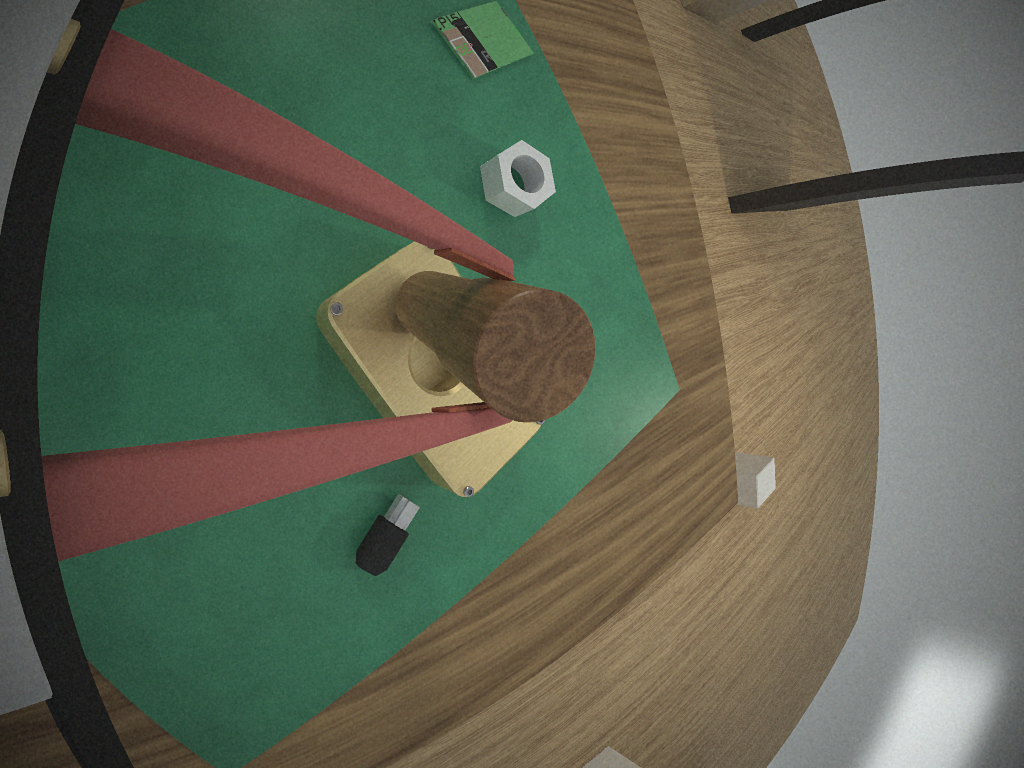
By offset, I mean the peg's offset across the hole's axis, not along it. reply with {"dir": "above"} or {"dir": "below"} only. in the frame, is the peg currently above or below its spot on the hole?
{"dir": "above"}
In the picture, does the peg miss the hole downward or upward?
It misses upward in the picture.
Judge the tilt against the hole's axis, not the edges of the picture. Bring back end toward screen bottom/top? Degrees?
Toward screen top, 12.1°
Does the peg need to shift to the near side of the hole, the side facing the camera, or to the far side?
far
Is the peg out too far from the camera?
No
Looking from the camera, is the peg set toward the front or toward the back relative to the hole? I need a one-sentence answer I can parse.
It is set toward the front.
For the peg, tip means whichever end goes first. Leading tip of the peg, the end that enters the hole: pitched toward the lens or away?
Away
